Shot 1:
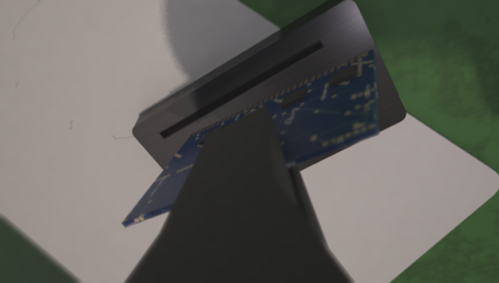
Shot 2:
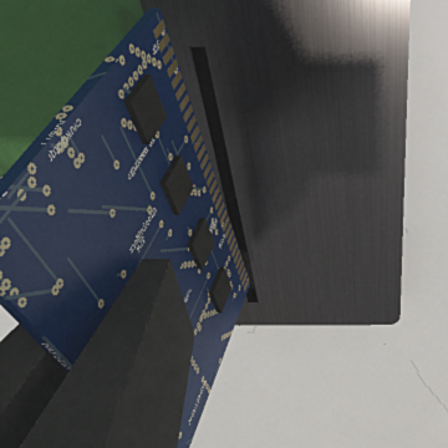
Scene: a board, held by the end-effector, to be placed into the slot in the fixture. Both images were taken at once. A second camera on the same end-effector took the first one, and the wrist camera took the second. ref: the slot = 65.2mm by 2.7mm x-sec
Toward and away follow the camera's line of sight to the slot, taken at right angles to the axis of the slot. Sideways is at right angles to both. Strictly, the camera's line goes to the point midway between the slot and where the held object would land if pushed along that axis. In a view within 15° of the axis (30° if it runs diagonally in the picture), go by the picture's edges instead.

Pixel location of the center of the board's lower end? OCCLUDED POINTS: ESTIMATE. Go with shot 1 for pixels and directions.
(273, 97)

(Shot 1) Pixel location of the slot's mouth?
(236, 93)

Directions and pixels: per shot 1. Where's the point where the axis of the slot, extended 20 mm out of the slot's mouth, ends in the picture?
(234, 119)

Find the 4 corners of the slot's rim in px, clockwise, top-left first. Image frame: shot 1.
(159, 133), (319, 40), (322, 47), (163, 138)

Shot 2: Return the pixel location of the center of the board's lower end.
(213, 179)

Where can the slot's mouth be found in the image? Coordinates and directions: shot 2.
(229, 198)

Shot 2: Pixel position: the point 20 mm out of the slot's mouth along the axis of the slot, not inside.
(209, 248)

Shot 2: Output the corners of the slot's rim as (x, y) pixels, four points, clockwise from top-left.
(190, 48), (204, 49), (257, 302), (247, 302)

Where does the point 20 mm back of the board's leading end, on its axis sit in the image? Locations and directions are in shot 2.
(174, 255)

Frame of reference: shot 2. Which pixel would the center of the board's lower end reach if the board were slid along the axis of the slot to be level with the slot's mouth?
(228, 146)

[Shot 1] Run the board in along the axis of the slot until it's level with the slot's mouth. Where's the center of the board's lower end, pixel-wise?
(271, 79)

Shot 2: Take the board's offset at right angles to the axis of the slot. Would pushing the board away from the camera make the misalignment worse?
No

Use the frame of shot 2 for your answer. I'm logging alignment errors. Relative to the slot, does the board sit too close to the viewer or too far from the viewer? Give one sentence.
It sits too close to the viewer.

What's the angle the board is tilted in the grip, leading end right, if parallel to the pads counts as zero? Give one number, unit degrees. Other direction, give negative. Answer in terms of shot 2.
8.2

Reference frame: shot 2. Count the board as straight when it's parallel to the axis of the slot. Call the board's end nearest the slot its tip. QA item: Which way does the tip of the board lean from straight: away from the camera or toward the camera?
The tip leans 14.3° toward the camera.

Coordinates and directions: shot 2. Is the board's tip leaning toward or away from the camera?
It's leaning toward the camera.

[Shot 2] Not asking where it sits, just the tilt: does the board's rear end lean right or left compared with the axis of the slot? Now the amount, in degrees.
Left, 1.3 degrees

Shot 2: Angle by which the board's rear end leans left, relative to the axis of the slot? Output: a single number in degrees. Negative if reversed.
1.3

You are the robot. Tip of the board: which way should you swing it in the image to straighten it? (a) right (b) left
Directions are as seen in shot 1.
b

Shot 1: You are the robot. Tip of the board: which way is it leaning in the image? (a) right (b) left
a

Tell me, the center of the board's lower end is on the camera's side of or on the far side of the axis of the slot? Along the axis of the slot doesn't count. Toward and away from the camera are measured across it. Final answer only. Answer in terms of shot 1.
Camera's side

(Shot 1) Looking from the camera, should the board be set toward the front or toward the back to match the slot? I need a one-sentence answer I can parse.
It should be set toward the back.
